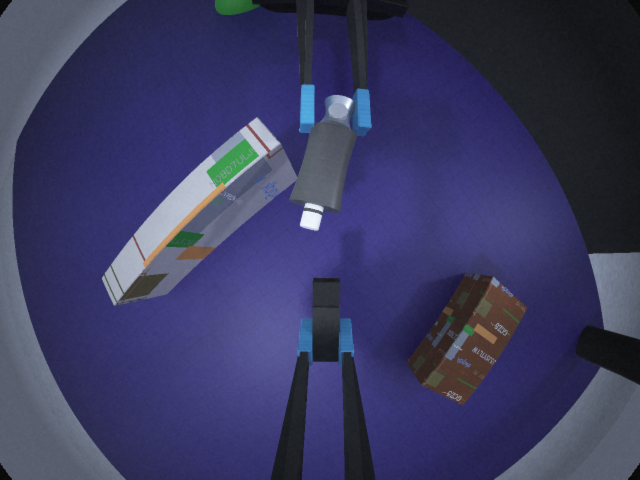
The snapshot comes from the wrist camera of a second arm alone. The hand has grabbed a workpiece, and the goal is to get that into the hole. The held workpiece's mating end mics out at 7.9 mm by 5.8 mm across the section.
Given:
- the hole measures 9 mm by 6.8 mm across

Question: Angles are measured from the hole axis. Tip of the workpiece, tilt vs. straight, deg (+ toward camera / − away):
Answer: 10°
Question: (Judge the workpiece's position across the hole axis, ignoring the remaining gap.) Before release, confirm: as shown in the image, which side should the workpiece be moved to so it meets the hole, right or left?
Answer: Right
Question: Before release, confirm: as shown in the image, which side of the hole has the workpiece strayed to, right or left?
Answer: Left
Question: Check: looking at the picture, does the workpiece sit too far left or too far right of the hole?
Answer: Too far left
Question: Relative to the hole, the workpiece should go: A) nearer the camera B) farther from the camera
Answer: B
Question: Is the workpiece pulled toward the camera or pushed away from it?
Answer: pulled
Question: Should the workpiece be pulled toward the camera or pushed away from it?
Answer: pushed
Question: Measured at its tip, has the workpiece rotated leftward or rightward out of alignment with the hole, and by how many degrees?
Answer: Leftward, 13°
